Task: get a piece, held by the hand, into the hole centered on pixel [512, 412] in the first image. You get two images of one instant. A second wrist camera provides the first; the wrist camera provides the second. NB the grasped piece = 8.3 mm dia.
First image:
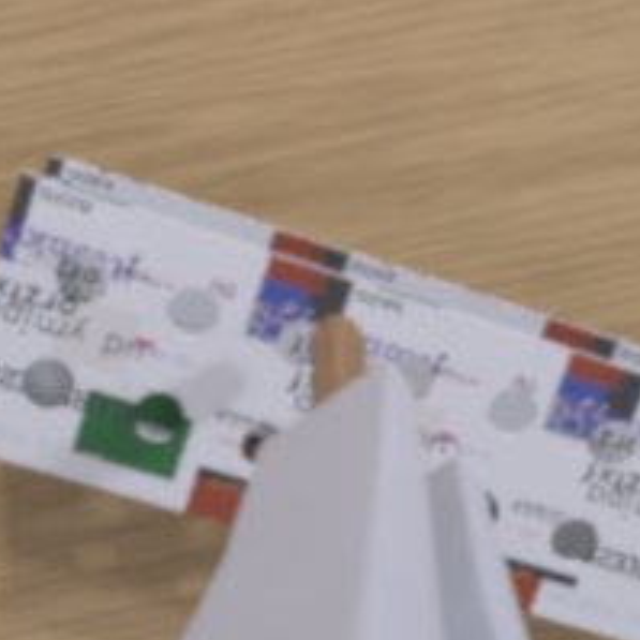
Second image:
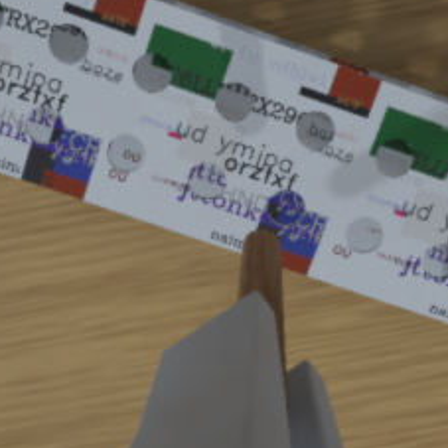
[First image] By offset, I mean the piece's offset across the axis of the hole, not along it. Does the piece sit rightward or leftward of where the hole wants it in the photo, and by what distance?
Leftward, 24 mm
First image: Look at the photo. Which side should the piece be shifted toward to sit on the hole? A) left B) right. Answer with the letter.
B
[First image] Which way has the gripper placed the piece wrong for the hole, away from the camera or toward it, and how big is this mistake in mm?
Toward the camera, 26 mm.
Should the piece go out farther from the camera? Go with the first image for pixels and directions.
Yes
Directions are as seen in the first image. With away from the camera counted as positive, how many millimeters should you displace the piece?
26 mm
